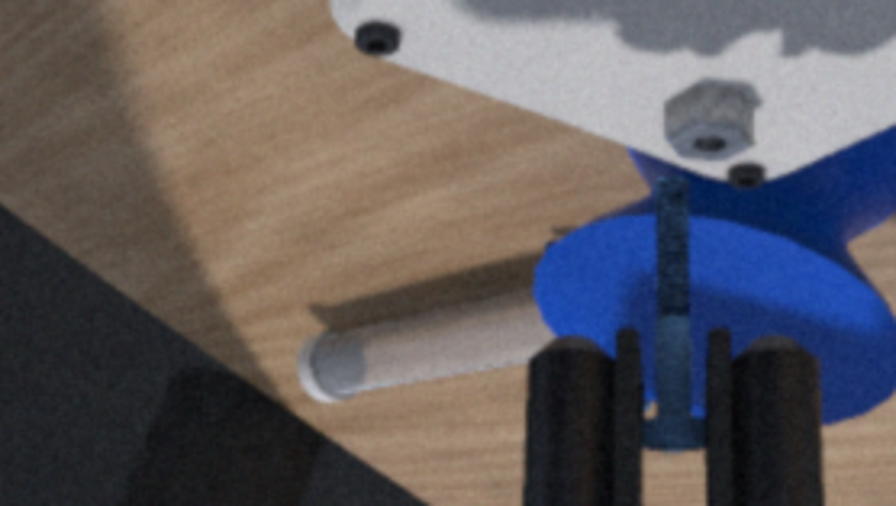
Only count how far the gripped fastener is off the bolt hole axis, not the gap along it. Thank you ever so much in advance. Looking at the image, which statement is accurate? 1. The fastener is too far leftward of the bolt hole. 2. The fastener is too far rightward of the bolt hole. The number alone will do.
1

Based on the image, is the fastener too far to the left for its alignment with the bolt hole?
Yes

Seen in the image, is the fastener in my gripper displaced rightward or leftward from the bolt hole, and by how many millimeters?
Leftward, 3.4 mm

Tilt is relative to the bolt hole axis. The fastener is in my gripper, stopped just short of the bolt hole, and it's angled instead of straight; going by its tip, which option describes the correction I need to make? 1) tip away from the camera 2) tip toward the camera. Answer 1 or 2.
1

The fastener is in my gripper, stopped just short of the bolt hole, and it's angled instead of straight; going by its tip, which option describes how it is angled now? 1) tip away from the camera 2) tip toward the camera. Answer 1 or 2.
2

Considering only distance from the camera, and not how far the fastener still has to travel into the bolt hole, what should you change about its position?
Move it farther from the camera
